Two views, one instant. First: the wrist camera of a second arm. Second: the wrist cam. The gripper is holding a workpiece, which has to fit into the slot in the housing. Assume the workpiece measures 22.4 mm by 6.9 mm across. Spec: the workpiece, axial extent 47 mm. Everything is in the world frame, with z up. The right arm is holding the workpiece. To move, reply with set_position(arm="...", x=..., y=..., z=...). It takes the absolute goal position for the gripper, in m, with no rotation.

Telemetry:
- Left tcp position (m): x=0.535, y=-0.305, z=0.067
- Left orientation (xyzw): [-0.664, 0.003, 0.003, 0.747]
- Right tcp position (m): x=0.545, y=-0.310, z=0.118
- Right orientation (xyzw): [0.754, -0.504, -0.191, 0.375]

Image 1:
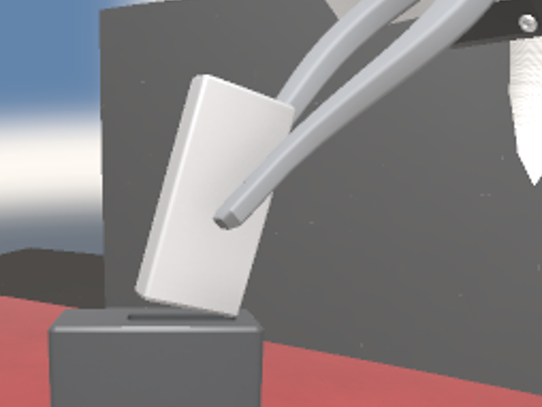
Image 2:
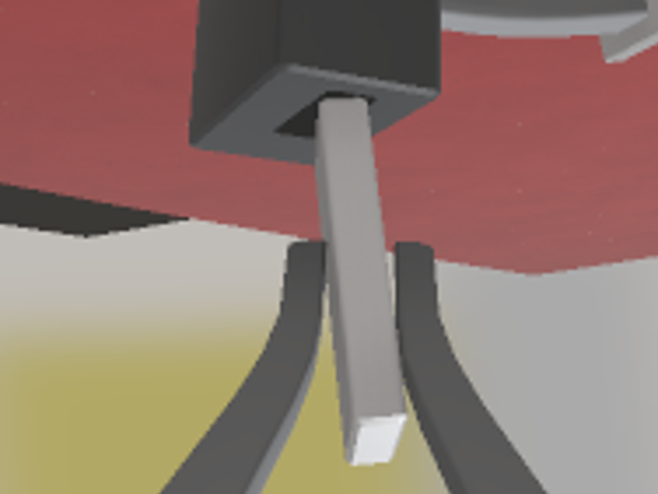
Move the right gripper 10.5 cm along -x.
set_position(arm="right", x=0.440, y=-0.310, z=0.118)
